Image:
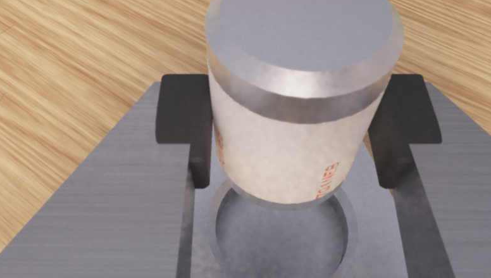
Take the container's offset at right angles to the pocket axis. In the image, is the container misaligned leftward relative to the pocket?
Yes
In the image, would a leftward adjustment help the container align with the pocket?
No
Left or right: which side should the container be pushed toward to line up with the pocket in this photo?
right
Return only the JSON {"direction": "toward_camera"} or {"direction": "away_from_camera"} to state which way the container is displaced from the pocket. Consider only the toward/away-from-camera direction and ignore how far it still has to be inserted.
{"direction": "away_from_camera"}
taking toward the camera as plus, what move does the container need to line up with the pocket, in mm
+6.1 mm
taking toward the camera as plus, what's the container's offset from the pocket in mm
-6.1 mm
